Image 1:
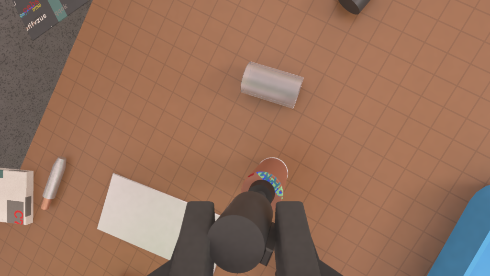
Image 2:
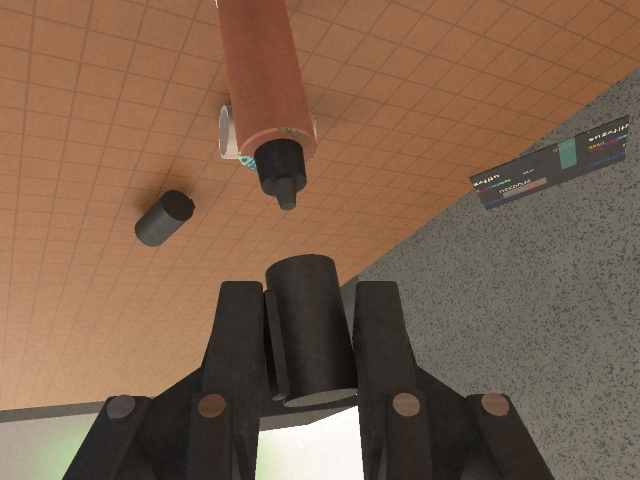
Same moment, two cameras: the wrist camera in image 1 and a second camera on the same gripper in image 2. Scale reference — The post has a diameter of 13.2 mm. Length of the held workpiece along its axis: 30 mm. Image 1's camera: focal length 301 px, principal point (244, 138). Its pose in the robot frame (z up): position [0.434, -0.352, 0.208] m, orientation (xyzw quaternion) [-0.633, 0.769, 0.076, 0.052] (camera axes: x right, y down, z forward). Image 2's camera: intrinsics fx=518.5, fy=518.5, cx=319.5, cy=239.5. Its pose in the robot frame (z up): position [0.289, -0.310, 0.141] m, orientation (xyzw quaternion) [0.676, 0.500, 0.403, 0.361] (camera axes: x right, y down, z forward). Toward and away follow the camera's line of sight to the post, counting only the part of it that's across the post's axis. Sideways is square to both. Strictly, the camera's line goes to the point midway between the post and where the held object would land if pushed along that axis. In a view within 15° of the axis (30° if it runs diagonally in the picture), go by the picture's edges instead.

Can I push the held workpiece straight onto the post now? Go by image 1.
Yes. It's lined up and straight, so guide it straight on.
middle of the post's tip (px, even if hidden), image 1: (257, 201)
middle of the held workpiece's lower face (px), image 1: (251, 212)
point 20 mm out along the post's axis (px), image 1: (250, 215)
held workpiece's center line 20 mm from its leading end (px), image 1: (241, 231)
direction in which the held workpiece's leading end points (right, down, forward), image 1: [0.17, -0.05, 0.98]
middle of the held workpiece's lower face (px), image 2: (299, 268)
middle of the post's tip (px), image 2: (288, 206)
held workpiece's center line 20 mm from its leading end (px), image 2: (314, 350)
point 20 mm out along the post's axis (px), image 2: (301, 279)
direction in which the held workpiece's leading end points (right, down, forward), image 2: [-0.18, -0.89, 0.41]
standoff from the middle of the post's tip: 17.2 mm
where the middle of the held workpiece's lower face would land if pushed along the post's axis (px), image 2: (288, 206)
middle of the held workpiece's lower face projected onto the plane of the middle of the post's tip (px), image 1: (257, 201)
